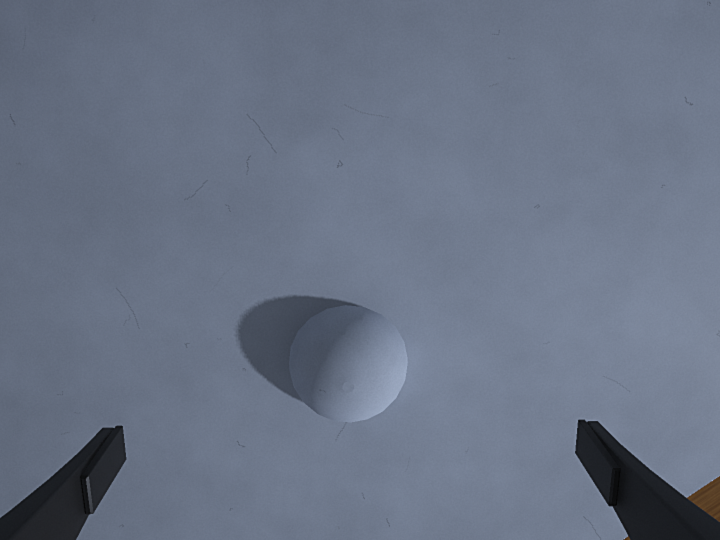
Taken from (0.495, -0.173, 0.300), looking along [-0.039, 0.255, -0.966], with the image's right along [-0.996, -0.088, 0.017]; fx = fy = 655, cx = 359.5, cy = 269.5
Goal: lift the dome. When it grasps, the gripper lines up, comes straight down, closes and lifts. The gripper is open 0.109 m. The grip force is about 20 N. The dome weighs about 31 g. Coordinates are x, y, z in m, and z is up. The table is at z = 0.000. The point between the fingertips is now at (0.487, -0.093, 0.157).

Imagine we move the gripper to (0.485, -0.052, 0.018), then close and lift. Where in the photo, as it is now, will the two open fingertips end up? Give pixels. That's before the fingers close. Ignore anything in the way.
(228, 369) and (464, 366)

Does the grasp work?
No

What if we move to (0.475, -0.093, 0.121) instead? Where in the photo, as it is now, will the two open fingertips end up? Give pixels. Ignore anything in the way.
(208, 382) and (576, 378)

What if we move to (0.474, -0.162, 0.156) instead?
(185, 159) and (685, 155)

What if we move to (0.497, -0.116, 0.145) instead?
(101, 334) and (537, 329)

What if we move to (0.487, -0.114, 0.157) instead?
(124, 361) and (591, 355)

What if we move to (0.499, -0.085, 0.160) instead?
(70, 477) and (526, 470)

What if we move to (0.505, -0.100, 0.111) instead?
(116, 341) and (472, 337)
